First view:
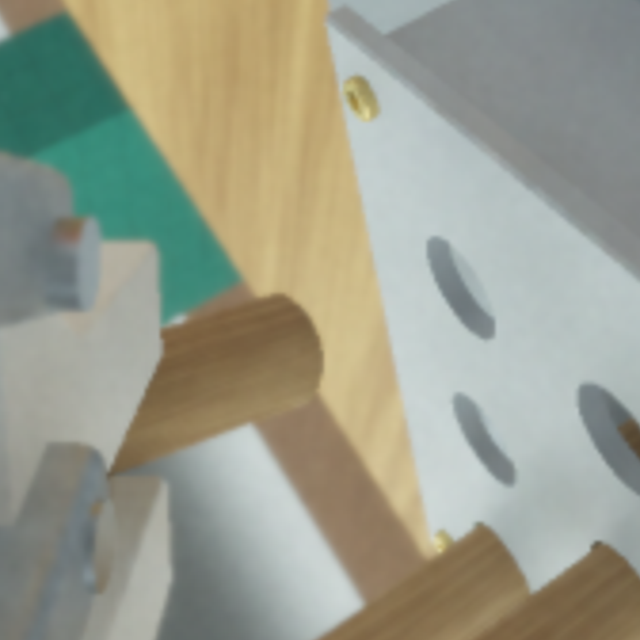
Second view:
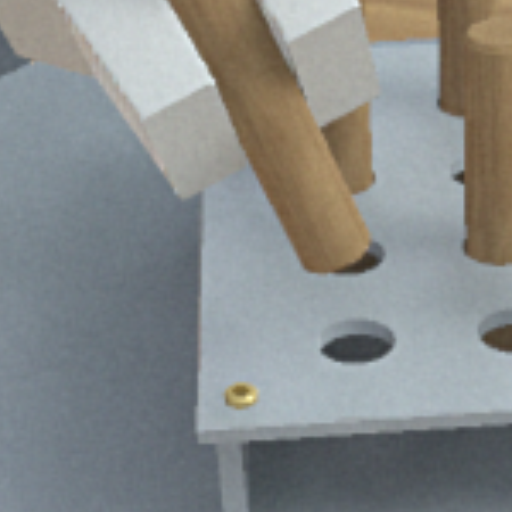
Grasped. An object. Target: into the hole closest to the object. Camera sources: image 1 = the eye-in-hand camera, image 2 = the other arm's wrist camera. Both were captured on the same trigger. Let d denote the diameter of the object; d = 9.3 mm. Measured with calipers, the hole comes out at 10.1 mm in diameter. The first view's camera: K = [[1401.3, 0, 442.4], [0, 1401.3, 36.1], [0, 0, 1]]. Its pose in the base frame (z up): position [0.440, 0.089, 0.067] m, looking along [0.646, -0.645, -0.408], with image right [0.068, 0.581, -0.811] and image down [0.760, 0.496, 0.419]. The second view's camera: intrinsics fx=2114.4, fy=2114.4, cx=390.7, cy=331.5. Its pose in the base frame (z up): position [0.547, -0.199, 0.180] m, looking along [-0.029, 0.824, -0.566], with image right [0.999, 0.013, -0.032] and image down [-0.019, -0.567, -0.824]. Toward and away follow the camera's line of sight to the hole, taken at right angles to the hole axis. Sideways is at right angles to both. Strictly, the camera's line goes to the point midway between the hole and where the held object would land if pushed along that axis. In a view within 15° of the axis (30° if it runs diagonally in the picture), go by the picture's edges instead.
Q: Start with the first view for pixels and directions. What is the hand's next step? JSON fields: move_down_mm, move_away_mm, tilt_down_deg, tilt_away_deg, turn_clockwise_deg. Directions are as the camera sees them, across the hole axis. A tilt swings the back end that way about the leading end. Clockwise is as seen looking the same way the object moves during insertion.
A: {"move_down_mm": 2.9, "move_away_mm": -0.3, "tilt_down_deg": 10, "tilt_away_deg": 19, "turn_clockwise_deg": 0}
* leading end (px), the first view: (296, 345)
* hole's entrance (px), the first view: (460, 288)
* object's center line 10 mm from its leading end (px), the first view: (189, 382)
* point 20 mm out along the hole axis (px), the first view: (258, 411)
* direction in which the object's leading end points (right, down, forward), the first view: [0.76, -0.14, 0.64]
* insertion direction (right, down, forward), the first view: [0.81, -0.42, 0.41]
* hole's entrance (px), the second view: (356, 341)
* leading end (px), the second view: (338, 255)
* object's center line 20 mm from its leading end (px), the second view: (271, 119)
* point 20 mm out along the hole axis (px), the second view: (349, 207)
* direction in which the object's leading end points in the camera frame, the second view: [0.39, 0.78, 0.49]
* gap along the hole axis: 0.0147 m
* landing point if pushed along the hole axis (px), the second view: (344, 352)
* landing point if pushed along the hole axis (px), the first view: (441, 259)
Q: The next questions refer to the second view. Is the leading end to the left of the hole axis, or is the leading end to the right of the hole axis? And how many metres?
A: 0.0016 m left
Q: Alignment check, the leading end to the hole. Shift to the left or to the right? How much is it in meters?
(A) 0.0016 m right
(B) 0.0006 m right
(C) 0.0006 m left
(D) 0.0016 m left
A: A
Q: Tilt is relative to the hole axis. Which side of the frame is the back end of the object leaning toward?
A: Left
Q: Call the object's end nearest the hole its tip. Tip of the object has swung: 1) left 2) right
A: 2
